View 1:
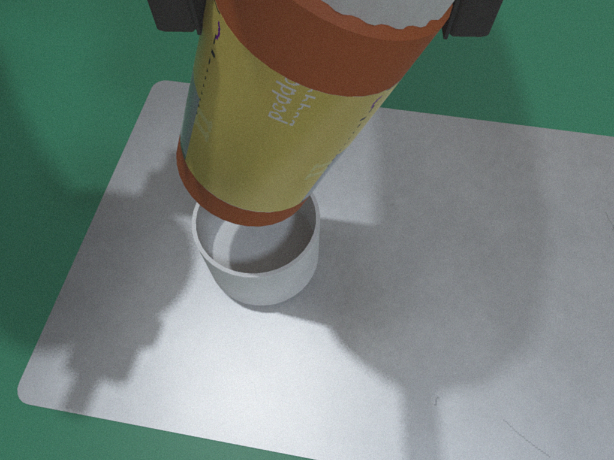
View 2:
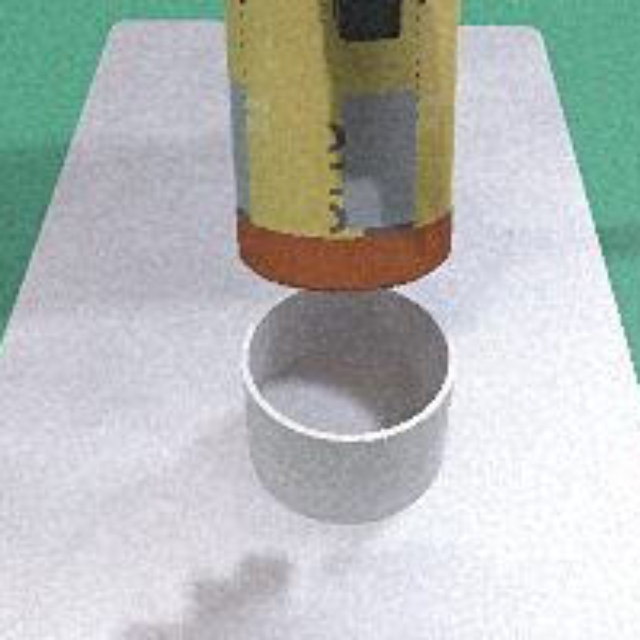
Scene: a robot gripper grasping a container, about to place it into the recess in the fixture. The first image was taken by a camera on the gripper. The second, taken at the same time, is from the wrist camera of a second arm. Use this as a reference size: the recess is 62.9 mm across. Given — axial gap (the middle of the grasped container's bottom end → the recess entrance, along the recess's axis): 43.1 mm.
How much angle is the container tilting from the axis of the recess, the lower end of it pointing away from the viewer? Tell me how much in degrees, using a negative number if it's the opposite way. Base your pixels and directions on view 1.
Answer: 7
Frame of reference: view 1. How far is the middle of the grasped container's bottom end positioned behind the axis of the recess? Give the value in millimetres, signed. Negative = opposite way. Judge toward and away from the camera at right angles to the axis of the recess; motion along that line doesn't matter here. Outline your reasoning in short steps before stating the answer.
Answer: View 1: lower end at (246, 166), recess at (256, 217)
View 2: lower end at (344, 252), recess at (348, 352)
Let g be the gap along the axis, d the offset away from view 1's camera, and s the offset to the right in view 1
s ≈ 0.5 mm
In view 1 it looks 22.9 mm out along the axis: 0.5 g + 0.87 d = 22.9
In view 2 it looks 28.2 mm out along the axis: 0.66 g - 0.31 d + 0.69 s = 28.2
Solving: g = 43.0 mm, d = 1.6 mm
Final answer: 1.6
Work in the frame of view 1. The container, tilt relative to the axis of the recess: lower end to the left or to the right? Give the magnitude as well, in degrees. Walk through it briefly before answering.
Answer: Lower end at (246, 166)
50 mm back along its center line: (281, 90)
If it were straight, that would be at (227, 79)
The difference has a component of 50.3 px to the right
At about 2.93 px/mm, that's 50.3 / 2.93 = 17.2 mm
Its top leans asin(17.2 / 50) = 20° that way, so its lower end points to the left
Final answer: left, 20°
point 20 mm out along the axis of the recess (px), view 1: (251, 197)
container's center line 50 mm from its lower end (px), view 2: (342, 75)
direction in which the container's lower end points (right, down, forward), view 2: [0.01, 0.93, 0.37]
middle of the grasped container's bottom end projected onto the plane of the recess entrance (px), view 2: (343, 353)
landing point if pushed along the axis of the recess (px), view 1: (256, 214)
